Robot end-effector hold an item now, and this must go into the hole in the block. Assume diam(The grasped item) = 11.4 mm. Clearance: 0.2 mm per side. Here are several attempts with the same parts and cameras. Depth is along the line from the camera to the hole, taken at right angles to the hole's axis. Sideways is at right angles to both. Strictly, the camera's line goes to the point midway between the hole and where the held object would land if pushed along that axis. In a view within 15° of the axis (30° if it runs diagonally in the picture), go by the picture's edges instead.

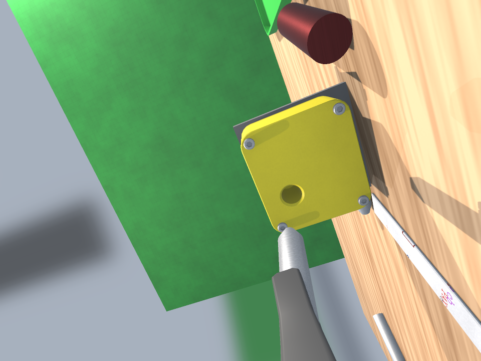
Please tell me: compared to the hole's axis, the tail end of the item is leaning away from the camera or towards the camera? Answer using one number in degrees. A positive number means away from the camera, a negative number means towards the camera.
1
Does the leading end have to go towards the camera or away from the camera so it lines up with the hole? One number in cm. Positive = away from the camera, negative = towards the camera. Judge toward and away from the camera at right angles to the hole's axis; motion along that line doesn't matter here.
-0.30
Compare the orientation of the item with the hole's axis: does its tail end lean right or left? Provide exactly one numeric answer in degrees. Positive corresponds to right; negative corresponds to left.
-5
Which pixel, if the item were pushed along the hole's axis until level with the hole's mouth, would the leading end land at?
[281, 203]

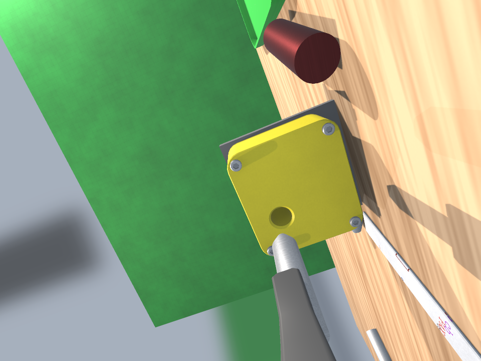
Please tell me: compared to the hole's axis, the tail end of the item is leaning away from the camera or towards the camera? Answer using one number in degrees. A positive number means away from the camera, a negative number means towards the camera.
-1
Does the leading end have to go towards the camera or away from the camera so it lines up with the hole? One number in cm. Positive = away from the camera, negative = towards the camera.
-0.01
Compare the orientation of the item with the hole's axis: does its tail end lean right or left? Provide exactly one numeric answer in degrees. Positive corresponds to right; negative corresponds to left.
-1
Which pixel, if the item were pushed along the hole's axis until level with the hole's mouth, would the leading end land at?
[276, 219]

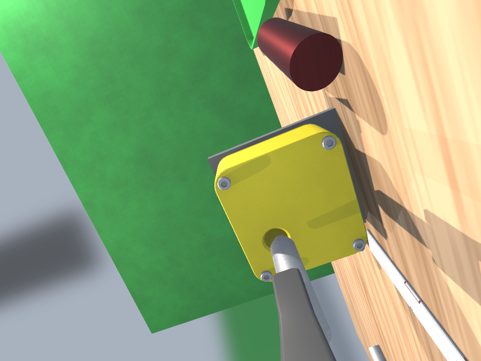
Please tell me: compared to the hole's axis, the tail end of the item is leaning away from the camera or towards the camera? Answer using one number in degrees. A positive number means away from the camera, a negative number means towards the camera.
-2
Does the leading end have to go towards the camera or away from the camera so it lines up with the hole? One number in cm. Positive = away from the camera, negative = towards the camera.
0.06
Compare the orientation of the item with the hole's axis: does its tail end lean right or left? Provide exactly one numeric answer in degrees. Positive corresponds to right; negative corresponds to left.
1
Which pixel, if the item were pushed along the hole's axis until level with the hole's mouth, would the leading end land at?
[279, 238]

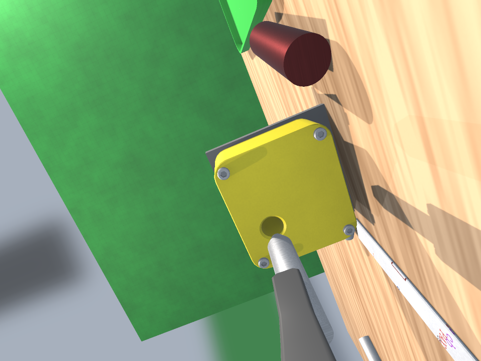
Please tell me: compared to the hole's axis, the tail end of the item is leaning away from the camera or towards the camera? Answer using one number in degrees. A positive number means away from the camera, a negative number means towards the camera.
0
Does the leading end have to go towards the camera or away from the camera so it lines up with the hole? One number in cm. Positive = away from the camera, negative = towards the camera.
-0.01
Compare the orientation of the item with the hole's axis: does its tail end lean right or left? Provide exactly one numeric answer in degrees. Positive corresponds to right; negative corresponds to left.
0
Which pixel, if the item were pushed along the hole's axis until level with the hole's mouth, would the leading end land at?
[273, 227]

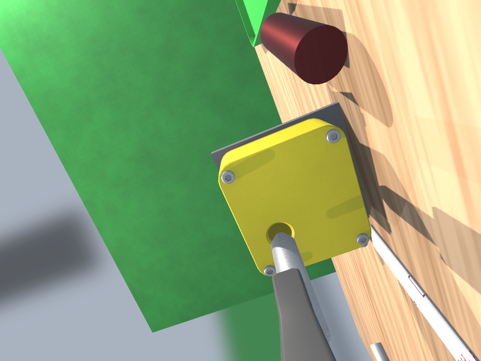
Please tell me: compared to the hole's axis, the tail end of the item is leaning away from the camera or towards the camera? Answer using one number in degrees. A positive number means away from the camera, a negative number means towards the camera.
0
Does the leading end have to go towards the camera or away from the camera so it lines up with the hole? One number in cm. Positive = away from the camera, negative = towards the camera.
0.00
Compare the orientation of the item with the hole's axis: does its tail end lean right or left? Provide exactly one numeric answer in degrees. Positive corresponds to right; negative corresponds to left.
0
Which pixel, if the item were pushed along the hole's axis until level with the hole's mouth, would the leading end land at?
[280, 234]

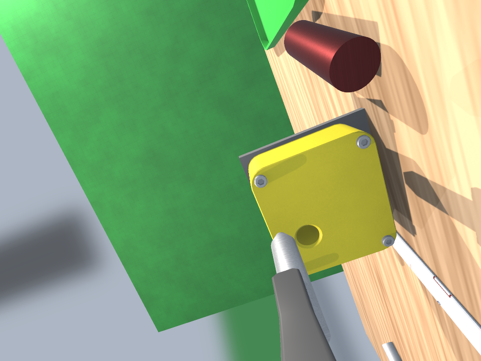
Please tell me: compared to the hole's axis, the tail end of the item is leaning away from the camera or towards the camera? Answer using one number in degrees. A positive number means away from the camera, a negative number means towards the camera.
0
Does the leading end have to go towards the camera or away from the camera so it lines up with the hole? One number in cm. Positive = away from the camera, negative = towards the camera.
0.85
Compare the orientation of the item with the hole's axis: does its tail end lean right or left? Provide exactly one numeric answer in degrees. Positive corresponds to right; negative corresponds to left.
0
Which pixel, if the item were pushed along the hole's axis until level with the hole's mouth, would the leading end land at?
[279, 231]

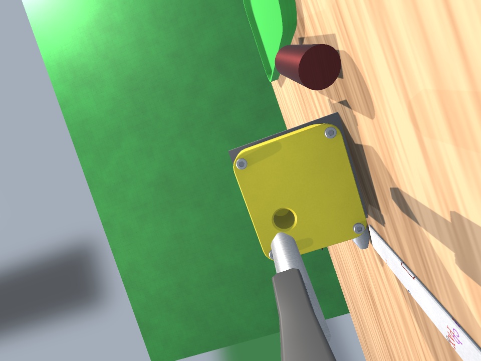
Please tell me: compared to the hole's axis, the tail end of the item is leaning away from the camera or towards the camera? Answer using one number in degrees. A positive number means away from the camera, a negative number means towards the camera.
9
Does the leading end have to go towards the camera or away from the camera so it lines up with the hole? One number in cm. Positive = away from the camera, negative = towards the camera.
-0.04
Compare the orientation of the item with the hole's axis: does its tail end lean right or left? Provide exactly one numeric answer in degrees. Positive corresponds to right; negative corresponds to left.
1
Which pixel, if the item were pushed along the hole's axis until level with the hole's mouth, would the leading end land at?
[277, 222]
